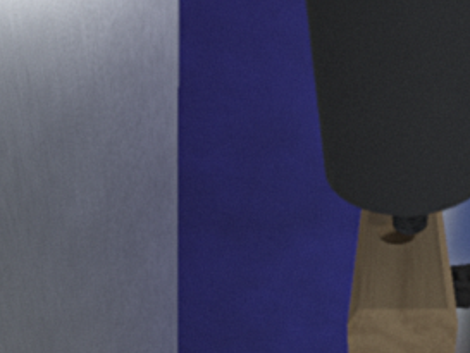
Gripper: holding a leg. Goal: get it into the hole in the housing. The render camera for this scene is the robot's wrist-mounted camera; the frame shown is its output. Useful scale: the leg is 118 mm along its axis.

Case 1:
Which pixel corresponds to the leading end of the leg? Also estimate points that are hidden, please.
[410, 223]
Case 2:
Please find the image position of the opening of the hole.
[396, 231]
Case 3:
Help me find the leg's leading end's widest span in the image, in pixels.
35
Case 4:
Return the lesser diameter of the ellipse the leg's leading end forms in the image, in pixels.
24
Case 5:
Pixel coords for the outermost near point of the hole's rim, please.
[396, 243]
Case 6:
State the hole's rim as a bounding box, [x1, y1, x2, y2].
[378, 219, 415, 243]
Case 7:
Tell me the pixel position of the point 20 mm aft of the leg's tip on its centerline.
[407, 144]
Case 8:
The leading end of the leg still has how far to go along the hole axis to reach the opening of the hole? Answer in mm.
4 mm
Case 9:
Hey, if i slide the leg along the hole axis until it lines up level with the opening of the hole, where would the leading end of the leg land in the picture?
[409, 238]
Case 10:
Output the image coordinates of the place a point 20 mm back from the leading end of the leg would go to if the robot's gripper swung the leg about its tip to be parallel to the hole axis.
[413, 140]
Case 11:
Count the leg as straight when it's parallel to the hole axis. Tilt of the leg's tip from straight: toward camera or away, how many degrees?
Away, 5°
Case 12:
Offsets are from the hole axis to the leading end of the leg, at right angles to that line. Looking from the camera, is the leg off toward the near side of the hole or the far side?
Near side
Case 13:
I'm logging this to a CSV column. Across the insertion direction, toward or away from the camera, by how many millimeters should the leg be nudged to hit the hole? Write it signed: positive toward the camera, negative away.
-3
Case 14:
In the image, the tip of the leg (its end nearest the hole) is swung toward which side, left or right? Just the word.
right
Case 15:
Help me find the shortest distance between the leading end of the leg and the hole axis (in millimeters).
4
